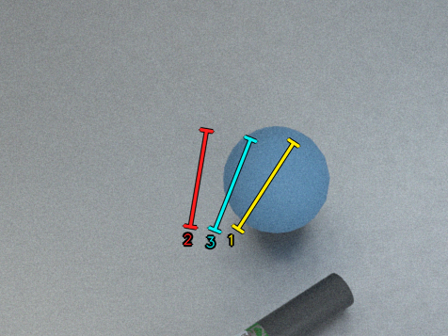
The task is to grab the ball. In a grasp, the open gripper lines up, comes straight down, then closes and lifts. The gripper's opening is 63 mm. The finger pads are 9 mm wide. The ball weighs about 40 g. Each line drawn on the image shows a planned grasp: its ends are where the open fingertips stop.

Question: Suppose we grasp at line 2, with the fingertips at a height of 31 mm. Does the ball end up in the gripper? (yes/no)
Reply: no
